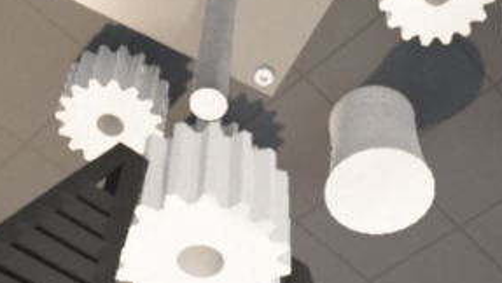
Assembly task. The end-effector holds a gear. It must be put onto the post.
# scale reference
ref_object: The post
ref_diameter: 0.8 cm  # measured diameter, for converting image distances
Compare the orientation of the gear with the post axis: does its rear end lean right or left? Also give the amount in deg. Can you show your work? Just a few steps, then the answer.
Leading end at (206, 189)
10 mm back along its center line: (203, 226)
If it were straight, that would be at (201, 225)
The difference has a component of 1.5 px right
At about 5.75 px/mm, that's 1.5 / 5.75 = 0.3 mm
Its rear end leans asin(0.3 / 10) = 2° that way, so its leading end points left
=> right, 2 deg

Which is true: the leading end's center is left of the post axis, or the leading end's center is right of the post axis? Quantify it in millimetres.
right, 1.6 mm

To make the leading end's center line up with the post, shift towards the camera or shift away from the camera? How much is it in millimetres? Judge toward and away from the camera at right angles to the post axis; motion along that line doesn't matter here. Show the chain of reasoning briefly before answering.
Leading end at (206, 189), post at (208, 104)
Gap along the axis ≈ 38.7 mm
Pushed straight on, it lands at (219, 75)
Its miss has a component of 30.6 px towards the camera
Scale that way ≈ 3.91 px/mm
Offset = 30.6 / 3.91 = 7.8 mm
=> away, 7.8 mm

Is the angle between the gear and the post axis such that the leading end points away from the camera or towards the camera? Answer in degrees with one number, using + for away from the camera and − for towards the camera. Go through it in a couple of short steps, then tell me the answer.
If it were straight, the gear would be seen about 40° from end-on
It's seen about 41° from end-on
Its rear end leans 41 - 40 = 1° away from the camera, so its leading end points towards the camera
=> -1
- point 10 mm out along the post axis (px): (205, 130)
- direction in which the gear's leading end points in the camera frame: [-0.05, -0.75, 0.66]
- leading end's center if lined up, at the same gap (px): (193, 219)
